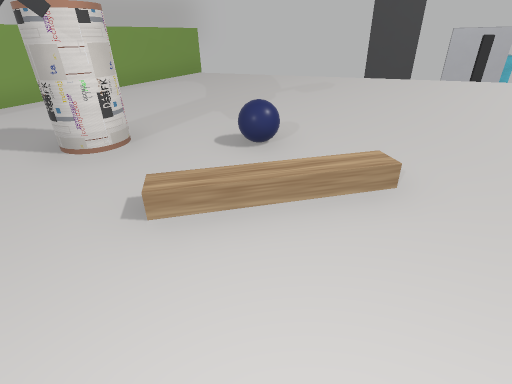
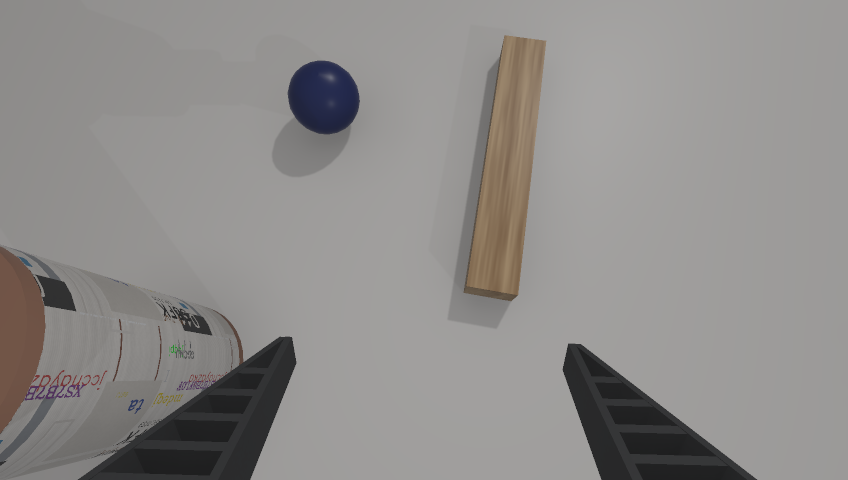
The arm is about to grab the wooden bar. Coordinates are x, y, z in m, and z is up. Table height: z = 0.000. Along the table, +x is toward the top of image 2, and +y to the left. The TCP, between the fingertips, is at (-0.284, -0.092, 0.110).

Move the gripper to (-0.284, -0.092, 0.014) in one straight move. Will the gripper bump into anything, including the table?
No.
